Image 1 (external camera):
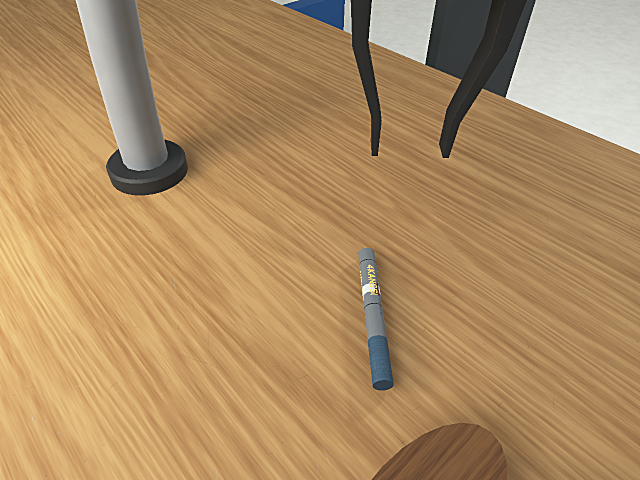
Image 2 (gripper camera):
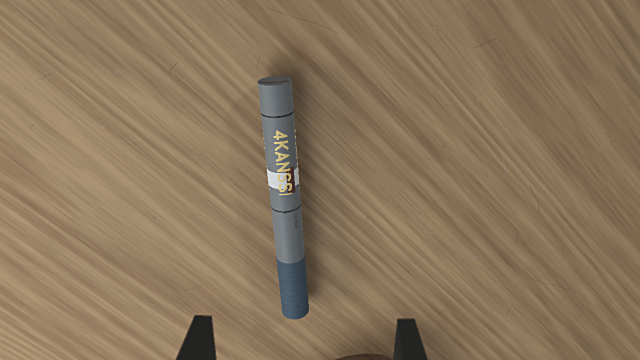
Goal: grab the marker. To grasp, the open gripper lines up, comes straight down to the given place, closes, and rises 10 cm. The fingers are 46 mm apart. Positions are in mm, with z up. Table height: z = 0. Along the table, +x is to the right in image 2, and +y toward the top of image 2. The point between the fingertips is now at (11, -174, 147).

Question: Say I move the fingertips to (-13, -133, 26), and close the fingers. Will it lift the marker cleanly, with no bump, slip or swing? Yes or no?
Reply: No
